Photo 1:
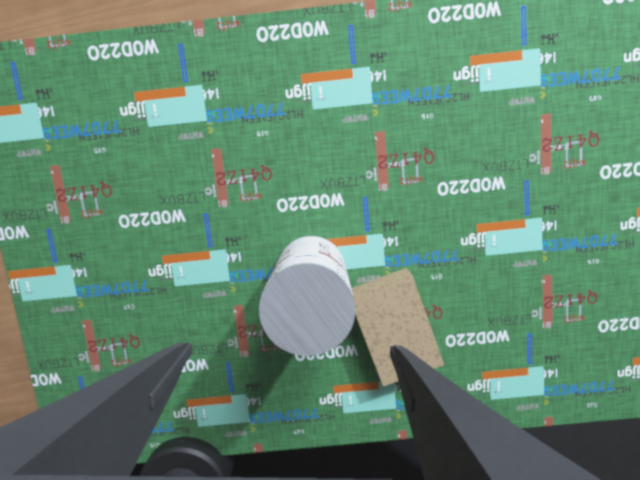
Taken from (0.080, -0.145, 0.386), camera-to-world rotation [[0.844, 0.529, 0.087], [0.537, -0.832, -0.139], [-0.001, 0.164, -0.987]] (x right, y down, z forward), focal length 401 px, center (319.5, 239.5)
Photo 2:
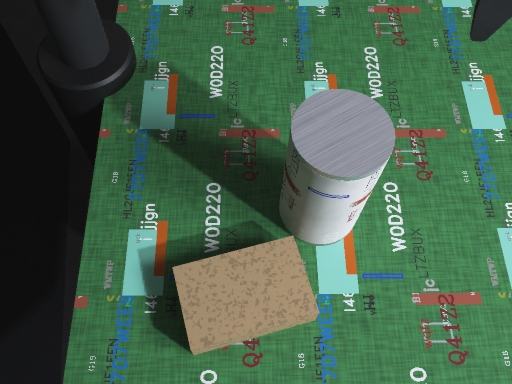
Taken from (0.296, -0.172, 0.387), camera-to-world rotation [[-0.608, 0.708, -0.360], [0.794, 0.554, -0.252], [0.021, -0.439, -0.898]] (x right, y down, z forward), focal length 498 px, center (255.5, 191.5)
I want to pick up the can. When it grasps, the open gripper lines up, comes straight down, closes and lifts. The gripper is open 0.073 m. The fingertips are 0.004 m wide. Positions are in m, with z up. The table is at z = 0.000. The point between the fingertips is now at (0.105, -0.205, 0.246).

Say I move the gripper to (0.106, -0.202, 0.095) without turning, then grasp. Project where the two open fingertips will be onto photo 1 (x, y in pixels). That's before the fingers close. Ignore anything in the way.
(259, 257) and (357, 258)

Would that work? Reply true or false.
false
